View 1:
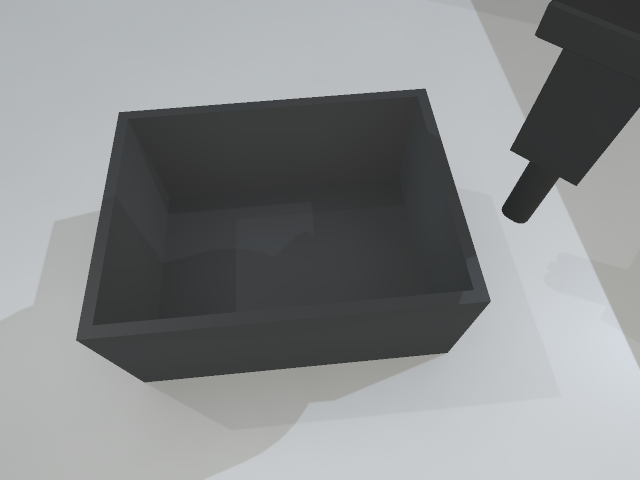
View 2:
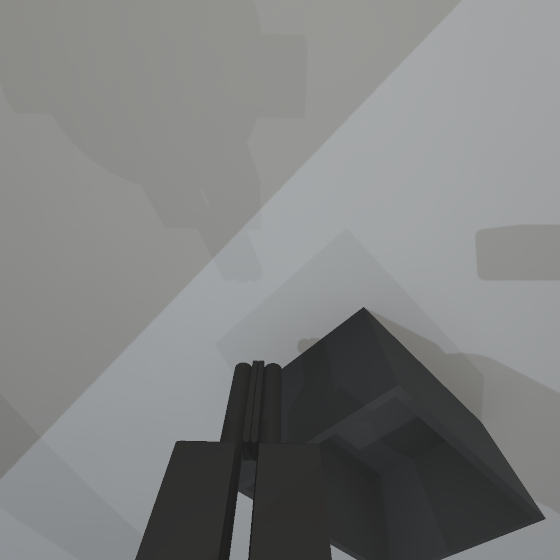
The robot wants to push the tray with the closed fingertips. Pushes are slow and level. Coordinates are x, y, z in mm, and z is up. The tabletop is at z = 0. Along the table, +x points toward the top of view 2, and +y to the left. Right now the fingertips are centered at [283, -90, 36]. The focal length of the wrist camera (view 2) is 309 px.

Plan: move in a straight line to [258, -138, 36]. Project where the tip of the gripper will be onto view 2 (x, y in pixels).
[363, 410]

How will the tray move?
It slides, and turns clockwise by about 10° (seen from above).

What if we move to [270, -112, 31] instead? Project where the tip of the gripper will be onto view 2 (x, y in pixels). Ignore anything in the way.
[307, 381]

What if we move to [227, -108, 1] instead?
[295, 399]

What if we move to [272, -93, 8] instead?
[269, 346]

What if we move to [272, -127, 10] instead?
[333, 349]

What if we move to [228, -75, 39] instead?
[231, 457]

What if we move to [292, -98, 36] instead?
[276, 351]
